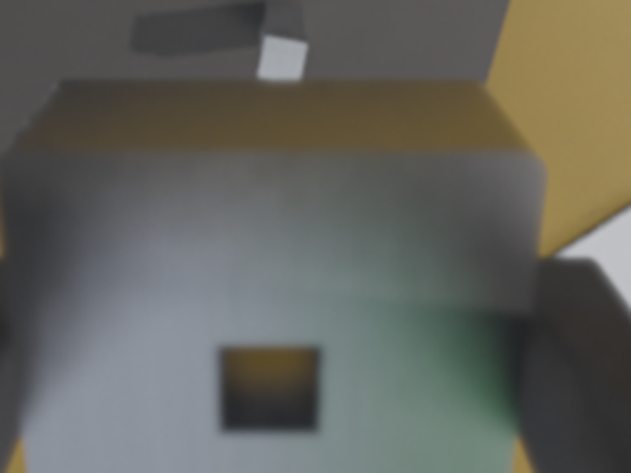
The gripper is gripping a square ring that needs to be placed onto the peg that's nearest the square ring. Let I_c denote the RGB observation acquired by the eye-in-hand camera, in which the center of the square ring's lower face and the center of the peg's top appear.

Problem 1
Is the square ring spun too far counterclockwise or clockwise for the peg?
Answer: Counterclockwise

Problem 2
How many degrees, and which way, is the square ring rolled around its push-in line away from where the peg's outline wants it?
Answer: 10.9° counterclockwise.

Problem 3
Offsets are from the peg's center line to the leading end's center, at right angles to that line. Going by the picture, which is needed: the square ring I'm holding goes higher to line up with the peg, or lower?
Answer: higher

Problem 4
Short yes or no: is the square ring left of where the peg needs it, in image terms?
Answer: Yes

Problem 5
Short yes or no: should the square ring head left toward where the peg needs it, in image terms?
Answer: No

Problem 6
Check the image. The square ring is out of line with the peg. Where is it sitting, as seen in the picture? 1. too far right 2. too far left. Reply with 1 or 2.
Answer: 2
